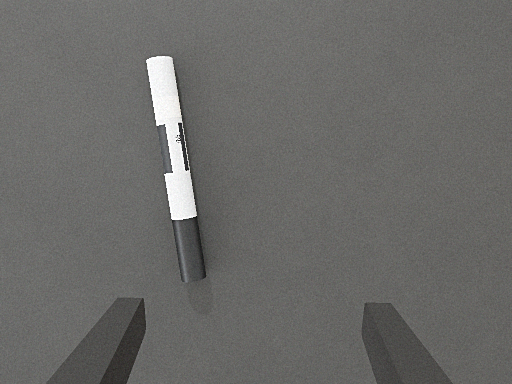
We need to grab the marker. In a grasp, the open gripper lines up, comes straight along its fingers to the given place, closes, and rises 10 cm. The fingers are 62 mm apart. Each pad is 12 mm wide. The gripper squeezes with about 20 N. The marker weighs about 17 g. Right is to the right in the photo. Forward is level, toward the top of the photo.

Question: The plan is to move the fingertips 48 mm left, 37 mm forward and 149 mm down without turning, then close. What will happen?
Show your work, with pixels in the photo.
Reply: Open fingertips: (130, 170) and (228, 172)
Their height above the table: 9 mm
Way in: clear.
The fingers overlap it by 8 mm from their tips.
Width at the pads: 16 mm
Once gripped, the pads press on it about 15° from head-on.
Weight: about 17 g
Center of mass: (177, 171)
The pads can hold that.
Answer: It's held firmly, and lifts cleanly.

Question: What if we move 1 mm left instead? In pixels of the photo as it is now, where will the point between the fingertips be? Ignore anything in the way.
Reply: (249, 315)

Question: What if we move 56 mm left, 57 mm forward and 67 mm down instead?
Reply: (126, 129)

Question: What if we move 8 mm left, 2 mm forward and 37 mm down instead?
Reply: (232, 272)

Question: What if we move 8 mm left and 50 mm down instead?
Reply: (234, 269)

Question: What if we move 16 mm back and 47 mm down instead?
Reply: (254, 310)

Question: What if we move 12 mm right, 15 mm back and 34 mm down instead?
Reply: (286, 320)

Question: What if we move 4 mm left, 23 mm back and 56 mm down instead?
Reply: (245, 319)
